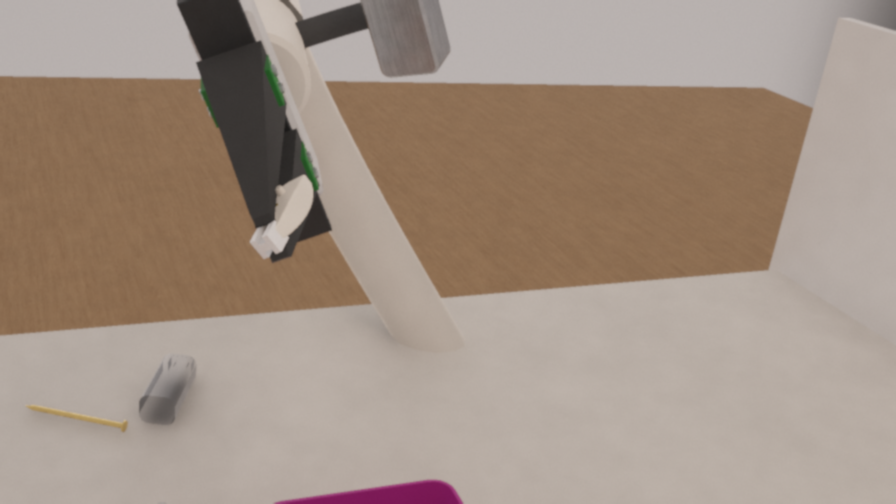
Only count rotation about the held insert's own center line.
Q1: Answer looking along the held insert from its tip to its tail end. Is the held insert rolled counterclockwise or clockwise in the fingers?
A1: Counterclockwise

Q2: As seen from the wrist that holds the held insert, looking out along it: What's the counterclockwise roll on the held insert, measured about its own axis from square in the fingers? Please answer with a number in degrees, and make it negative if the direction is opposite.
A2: -17.1
